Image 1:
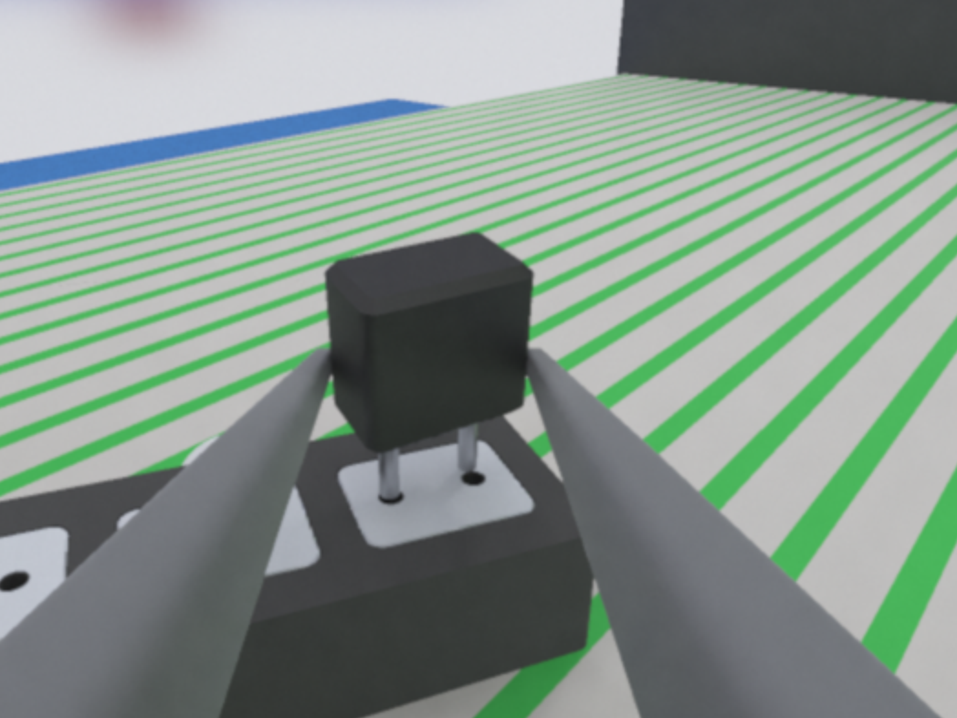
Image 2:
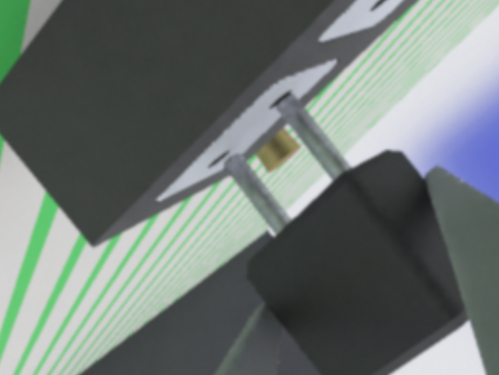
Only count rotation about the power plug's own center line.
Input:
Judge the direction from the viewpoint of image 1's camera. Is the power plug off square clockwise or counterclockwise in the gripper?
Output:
counterclockwise

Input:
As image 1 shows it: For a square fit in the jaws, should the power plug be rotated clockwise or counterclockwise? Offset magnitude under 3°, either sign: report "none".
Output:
clockwise

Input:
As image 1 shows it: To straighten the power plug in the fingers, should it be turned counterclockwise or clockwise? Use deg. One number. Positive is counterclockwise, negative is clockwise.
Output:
-27
